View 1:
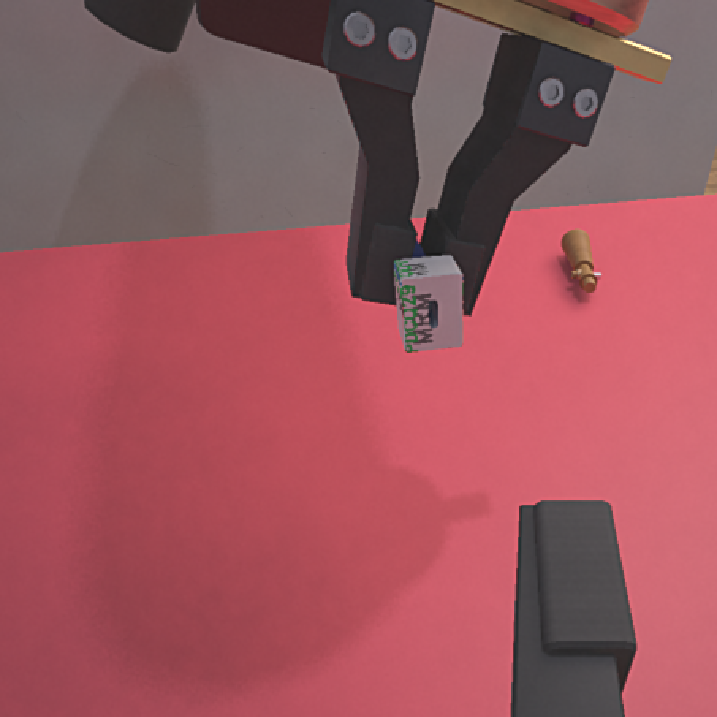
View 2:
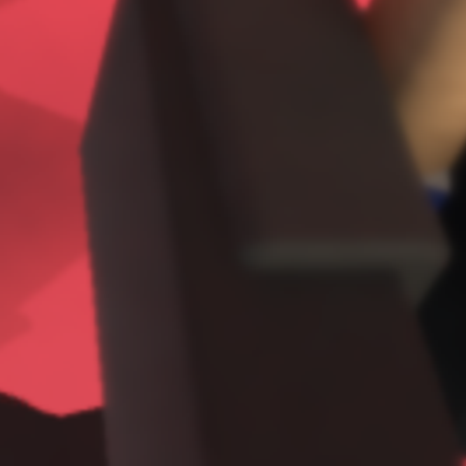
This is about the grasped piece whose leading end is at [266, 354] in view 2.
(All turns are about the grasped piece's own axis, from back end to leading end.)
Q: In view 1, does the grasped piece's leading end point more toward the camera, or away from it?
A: Toward
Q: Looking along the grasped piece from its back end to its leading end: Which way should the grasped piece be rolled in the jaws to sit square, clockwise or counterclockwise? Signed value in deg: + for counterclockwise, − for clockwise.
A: 16
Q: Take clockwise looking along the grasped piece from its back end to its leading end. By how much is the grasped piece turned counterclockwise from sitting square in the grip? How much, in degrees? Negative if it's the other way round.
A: -16
